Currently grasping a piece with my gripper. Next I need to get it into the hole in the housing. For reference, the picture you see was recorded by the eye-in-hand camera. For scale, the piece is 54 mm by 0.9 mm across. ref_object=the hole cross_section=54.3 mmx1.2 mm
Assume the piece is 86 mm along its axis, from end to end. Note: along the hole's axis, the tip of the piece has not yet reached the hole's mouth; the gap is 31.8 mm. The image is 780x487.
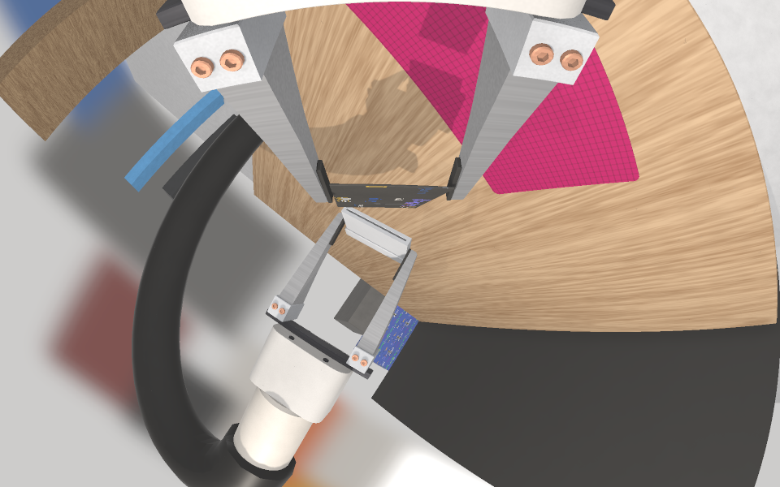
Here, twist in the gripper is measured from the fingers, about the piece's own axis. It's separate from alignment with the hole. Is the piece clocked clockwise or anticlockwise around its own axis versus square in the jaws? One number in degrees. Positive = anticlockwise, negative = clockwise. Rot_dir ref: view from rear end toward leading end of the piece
-1.3
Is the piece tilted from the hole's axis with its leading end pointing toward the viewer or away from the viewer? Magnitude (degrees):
away, 21.1°
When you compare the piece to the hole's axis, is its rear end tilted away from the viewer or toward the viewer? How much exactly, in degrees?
toward, 21.1°
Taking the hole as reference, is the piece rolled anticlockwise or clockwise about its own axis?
anticlockwise
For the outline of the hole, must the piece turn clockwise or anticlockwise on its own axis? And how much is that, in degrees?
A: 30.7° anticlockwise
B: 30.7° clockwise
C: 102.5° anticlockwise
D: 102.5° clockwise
B
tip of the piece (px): (376, 206)
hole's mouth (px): (375, 224)
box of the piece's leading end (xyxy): [339, 205, 413, 208]
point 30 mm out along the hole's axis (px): (373, 207)
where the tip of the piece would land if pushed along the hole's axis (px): (378, 224)
